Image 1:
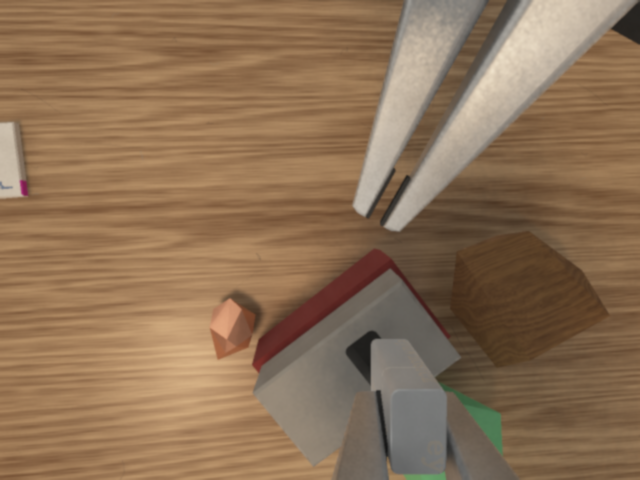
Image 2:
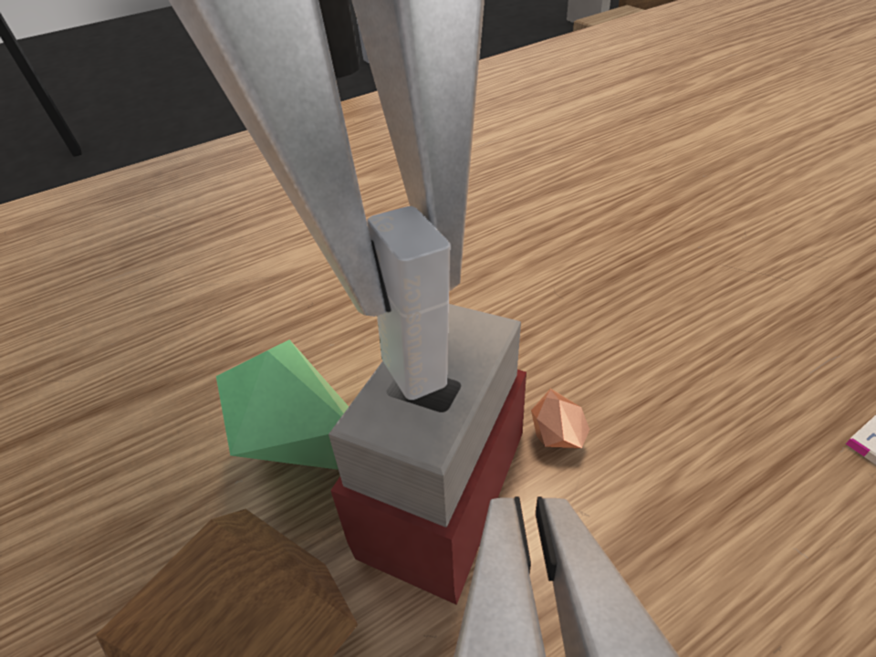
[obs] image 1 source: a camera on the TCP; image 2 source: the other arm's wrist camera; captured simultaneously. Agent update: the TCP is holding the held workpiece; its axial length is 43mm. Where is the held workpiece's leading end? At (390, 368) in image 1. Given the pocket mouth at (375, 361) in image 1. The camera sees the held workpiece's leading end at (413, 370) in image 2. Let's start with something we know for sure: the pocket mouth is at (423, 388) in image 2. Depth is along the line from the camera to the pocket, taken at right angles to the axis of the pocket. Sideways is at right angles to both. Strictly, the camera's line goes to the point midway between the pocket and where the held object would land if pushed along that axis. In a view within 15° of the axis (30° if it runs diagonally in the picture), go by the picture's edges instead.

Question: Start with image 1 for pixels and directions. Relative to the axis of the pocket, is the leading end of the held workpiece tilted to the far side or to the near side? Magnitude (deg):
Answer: 4° to the far side
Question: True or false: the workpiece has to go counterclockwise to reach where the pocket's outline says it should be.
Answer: True.
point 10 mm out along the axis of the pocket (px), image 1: (379, 373)
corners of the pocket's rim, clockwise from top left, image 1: (342, 350), (373, 327), (407, 372), (377, 394)
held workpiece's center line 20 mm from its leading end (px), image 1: (400, 392)
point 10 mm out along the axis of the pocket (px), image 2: (421, 363)
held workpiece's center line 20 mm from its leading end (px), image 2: (411, 313)
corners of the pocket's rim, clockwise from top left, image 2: (403, 365), (463, 382), (446, 414), (383, 394)
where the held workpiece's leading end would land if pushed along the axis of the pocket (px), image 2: (416, 396)
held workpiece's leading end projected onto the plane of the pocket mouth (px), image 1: (385, 356)
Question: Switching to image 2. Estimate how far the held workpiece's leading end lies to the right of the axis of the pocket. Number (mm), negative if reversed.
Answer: -2.3
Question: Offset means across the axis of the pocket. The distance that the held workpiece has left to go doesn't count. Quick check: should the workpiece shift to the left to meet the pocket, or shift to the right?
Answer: It should shift to the right.
